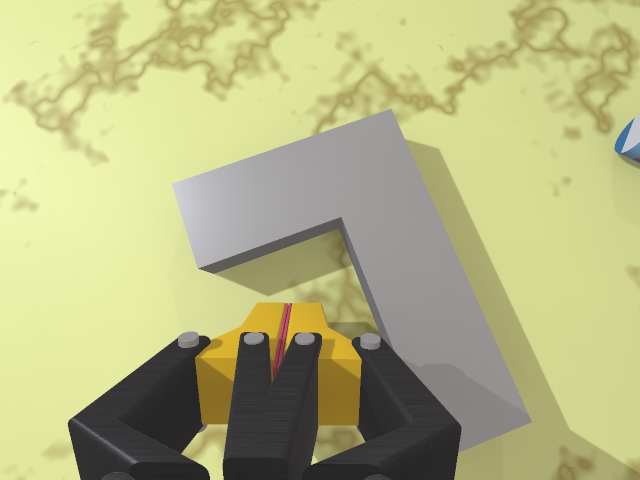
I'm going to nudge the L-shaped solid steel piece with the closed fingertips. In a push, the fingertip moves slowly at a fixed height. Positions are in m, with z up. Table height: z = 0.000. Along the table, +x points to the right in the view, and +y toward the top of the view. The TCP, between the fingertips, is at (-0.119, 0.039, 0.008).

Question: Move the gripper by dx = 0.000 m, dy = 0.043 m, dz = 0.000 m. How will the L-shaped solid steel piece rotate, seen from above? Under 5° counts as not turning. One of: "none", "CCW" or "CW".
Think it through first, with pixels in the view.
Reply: The push goes from (289, 329) to (293, 194).
In the view, it goes mostly up.
The center of mass is at (359, 250).
The push's line passes left of the center of mass.
Pushing up, left of the center of mass, turns it clockwise.
Answer: CW
